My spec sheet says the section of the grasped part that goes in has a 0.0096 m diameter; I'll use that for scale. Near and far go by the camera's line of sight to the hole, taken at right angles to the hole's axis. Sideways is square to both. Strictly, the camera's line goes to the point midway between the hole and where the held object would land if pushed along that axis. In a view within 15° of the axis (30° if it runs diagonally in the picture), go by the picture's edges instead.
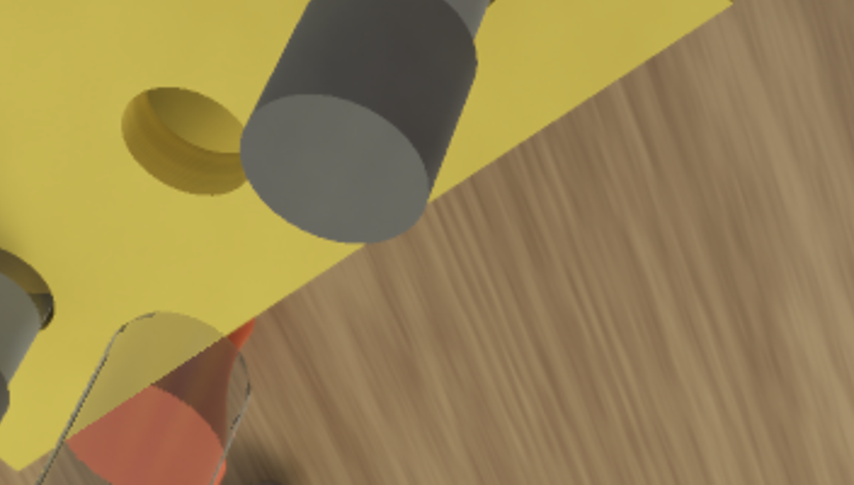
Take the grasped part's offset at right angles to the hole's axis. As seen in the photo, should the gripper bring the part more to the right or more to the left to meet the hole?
It should bring it more to the left.
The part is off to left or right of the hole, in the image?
Right
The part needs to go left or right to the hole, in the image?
Left
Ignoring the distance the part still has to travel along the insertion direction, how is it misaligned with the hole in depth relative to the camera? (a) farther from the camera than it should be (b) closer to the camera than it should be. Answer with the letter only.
b
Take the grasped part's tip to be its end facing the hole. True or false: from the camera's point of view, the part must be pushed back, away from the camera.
True
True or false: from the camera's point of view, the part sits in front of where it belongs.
True
